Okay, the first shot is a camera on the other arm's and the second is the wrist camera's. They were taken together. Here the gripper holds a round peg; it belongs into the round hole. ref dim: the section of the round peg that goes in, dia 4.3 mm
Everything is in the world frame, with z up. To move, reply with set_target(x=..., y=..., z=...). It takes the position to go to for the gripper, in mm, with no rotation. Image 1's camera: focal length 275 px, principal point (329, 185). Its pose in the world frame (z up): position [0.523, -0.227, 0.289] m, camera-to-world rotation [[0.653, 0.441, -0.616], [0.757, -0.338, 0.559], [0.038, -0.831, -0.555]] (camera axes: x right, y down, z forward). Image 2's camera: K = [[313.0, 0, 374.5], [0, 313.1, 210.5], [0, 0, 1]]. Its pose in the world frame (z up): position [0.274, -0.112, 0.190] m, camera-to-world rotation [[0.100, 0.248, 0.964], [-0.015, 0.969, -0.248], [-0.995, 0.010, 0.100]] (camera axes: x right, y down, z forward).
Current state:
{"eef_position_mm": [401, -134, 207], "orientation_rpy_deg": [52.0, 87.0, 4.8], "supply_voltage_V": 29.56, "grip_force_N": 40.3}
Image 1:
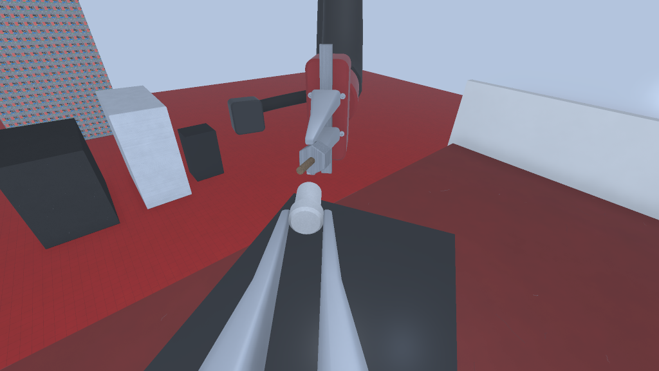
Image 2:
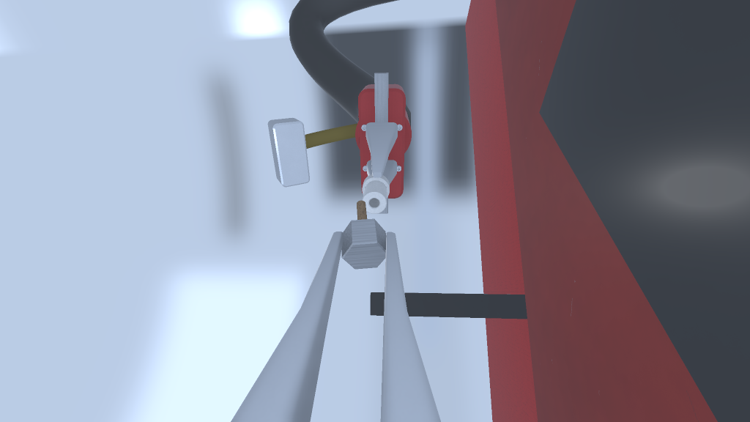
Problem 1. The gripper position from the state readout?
[401, -134, 207]

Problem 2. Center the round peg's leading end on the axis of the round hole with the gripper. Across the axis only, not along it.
set_target(x=405, y=-130, z=202)
